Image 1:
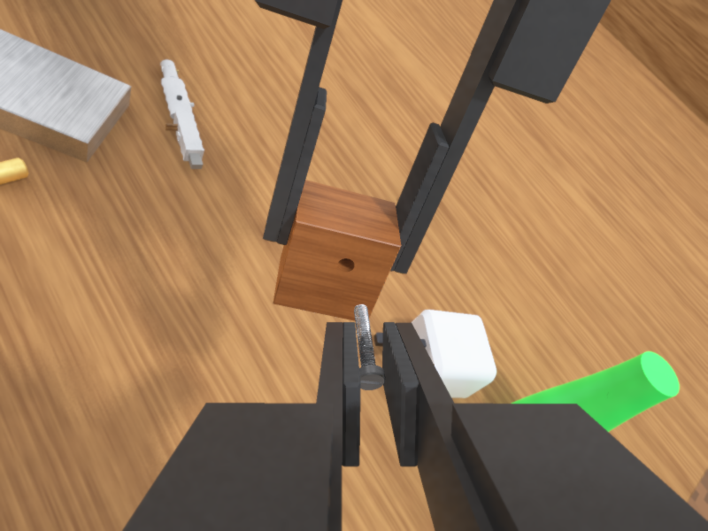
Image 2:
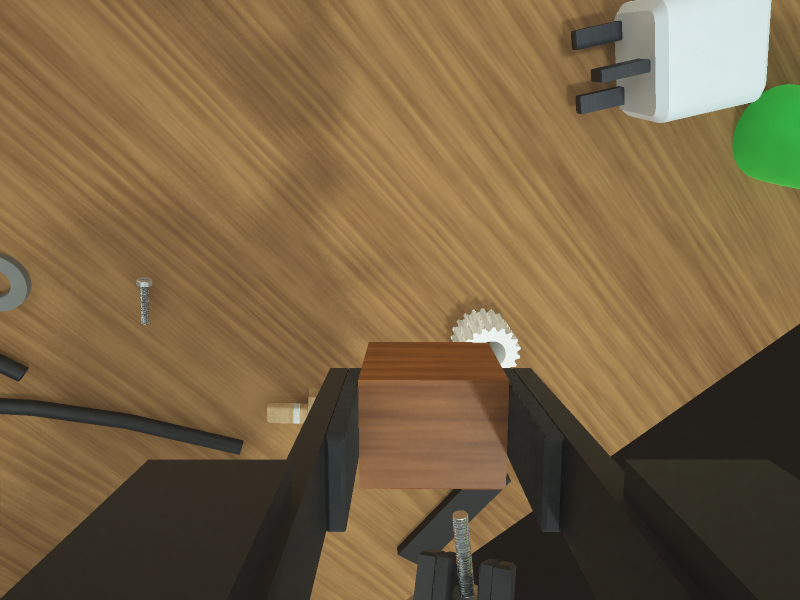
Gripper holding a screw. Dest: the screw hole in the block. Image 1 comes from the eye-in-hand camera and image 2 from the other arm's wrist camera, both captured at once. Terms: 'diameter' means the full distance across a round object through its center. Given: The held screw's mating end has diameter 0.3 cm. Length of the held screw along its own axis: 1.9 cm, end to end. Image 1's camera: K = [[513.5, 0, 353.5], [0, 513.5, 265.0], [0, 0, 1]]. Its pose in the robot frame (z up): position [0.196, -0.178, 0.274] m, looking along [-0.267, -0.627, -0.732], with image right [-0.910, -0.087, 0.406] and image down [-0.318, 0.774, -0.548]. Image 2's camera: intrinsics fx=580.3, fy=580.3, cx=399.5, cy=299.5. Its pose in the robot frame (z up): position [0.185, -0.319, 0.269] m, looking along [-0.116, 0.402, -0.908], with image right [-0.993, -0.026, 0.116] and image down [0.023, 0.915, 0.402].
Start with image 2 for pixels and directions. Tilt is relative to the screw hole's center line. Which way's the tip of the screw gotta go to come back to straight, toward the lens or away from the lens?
Away
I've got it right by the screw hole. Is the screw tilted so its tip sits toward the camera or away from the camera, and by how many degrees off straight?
Tip toward the camera, 3.4°
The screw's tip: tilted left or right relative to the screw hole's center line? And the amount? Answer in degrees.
left, 5.5°
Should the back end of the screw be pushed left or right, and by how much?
Left, 5.5°
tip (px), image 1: [360, 308]
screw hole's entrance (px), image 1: [345, 265]
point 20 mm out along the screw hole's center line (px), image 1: [345, 328]
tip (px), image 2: [460, 514]
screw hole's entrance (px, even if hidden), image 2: [439, 466]
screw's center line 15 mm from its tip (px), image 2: [466, 584]
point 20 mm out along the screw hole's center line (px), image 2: [438, 568]
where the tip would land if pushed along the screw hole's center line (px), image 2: [461, 460]
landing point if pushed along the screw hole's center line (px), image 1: [359, 277]
